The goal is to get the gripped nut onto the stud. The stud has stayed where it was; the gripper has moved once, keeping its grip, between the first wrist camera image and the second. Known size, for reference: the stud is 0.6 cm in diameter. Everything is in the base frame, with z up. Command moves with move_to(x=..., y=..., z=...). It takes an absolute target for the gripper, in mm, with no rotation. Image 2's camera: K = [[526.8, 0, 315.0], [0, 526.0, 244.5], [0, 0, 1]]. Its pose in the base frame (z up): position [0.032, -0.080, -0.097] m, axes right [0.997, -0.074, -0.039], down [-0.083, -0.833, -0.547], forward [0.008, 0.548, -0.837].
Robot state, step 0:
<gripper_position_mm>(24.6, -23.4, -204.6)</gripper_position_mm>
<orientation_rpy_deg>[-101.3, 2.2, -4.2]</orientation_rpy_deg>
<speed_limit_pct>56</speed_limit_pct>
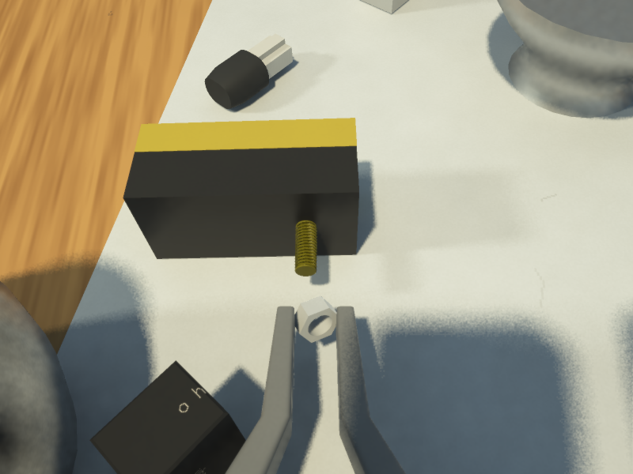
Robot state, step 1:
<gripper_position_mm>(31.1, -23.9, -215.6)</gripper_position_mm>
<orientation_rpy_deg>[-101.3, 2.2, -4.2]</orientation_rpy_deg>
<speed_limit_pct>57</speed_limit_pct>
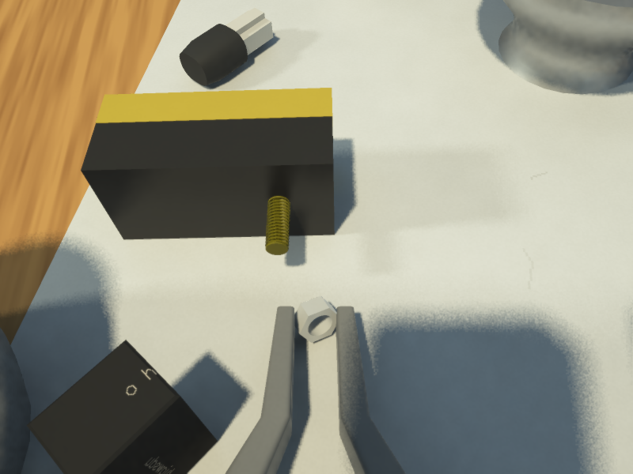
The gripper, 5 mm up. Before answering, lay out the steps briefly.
Now at (31.1, -23.9, -215.6)
Move by (0.0, 0.0, 5.0)
x: 31.1 + 0.0 = 31.1
y: -23.9 + 0.0 = -23.9
z: -215.6 + 5.0 = -210.6
So: move_to(x=31.1, y=-23.9, z=-210.6)
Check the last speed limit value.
57%
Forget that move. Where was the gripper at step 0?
(24.6, -23.4, -204.6)
